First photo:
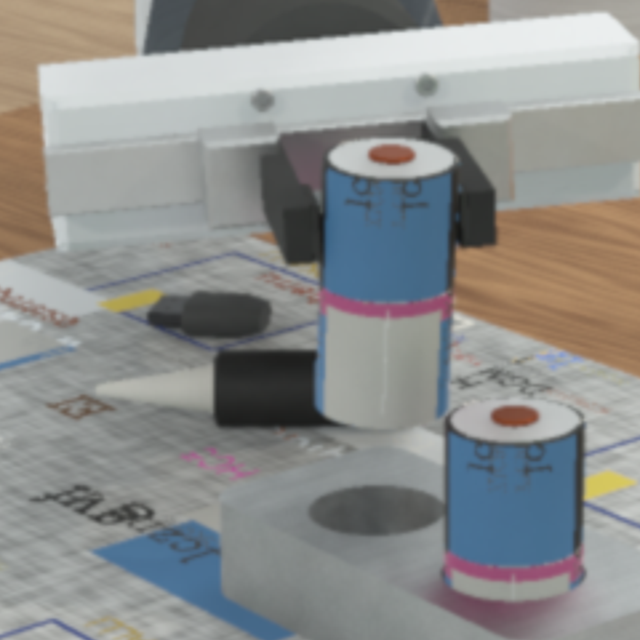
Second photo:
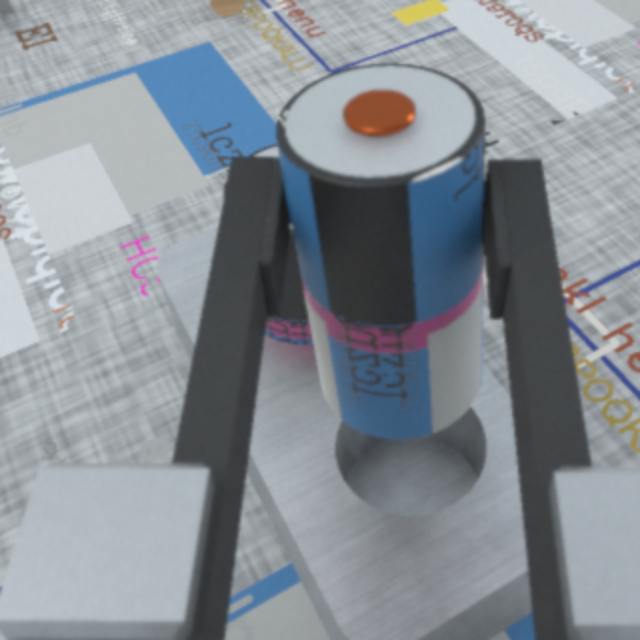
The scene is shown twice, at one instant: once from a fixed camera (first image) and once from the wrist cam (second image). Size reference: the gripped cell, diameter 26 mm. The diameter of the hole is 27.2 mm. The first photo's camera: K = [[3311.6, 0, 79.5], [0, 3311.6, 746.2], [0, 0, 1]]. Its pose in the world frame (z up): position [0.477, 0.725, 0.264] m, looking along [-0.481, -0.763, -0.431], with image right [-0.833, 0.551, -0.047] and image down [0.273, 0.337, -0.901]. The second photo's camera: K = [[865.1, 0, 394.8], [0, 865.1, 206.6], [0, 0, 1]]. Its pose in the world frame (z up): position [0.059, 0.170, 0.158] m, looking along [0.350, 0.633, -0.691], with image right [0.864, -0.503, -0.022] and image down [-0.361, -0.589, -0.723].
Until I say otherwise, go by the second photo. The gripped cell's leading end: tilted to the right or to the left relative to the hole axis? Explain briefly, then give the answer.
Leading end at (401, 371)
50 mm back along its center line: (379, 116)
If it were straight, that would be at (394, 128)
The difference has a component of 14.3 px to the left
At about 8.17 px/mm, that's 14.3 / 8.17 = 1.8 mm
Its top leans asin(1.8 / 50) = 2° that way, so its leading end points to the right
Answer: right
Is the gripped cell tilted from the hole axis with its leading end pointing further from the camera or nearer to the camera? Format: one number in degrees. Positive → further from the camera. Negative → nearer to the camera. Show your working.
If it were straight, the gripped cell would be seen about 36° from end-on
It's seen about 38° from end-on
Its top leans 38 - 36 = 2° further from the camera, so its leading end points nearer to the camera
Answer: -2
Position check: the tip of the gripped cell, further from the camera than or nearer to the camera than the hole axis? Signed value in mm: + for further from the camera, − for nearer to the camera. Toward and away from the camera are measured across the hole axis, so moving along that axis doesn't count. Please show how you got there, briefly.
The second photo: leading end at (401, 371), hole at (410, 443)
The first photo: leading end at (382, 405), hole at (376, 510)
Let g be the gap along the axis, d the offset away from the second photo's camera, and s the offset to the right in the second photo
s ≈ -1.3 mm
In the second photo it looks 11.3 mm out along the axis: 0.51 g + 0.86 d + 0.01 s = 11.3
In the first photo it looks 20.4 mm out along the axis: 0.93 g - 0.36 d - 0.05 s = 20.4
Solving: g = 21.9 mm, d = 0.2 mm
Answer: +0.2
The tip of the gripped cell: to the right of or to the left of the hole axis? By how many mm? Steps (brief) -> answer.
Leading end at (401, 371), hole at (410, 443)
Gap along the axis ≈ 21.9 mm
Pushed straight in, it lands at (403, 444)
Its miss has a component of 7.3 px to the left
Scale that way ≈ 5.59 px/mm
Offset = 7.3 / 5.59 = 1.3 mm
Answer: left, 1.3 mm
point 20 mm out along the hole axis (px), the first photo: (375, 414)
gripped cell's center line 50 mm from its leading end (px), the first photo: (391, 157)
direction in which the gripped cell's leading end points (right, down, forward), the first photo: [0.01, 0.88, 0.47]
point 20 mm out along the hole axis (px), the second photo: (409, 378)
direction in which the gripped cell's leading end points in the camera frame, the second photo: [0.06, 0.75, 0.65]
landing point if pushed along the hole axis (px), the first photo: (383, 509)
